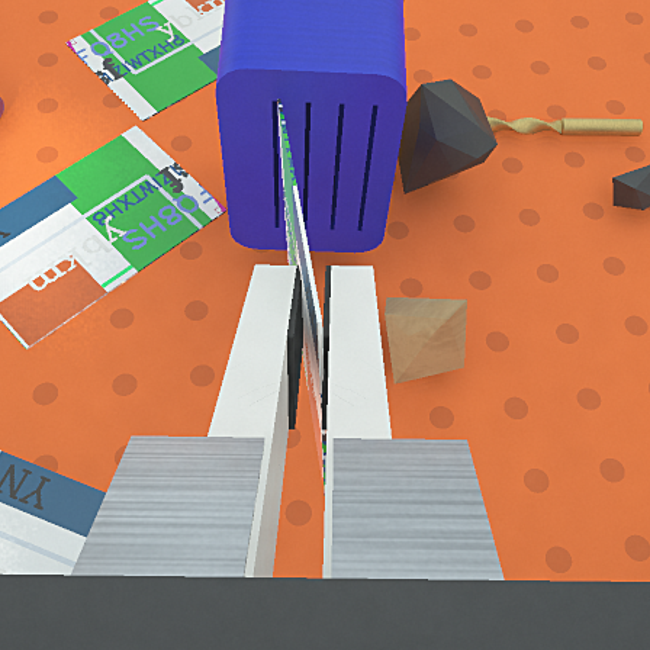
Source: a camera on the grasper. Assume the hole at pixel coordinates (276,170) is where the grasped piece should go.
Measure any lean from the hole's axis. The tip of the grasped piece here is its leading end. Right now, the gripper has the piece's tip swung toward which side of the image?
Left
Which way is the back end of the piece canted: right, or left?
It's canted right.
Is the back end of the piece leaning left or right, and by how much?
Right, 7°
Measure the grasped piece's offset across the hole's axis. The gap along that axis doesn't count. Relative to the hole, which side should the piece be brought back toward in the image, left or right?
Left
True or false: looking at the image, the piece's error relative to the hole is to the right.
True
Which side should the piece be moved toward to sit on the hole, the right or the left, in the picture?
left
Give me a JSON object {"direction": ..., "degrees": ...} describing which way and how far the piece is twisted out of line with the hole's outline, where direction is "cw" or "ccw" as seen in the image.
{"direction": "ccw", "degrees": 3}
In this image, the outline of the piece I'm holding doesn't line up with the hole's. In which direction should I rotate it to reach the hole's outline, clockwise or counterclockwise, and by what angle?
Clockwise, 3°.
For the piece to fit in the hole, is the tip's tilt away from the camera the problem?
Yes
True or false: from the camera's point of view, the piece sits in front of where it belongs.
True
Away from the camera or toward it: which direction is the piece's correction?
Away from the camera.
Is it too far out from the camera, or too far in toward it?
Too far in toward the camera, 4 mm.
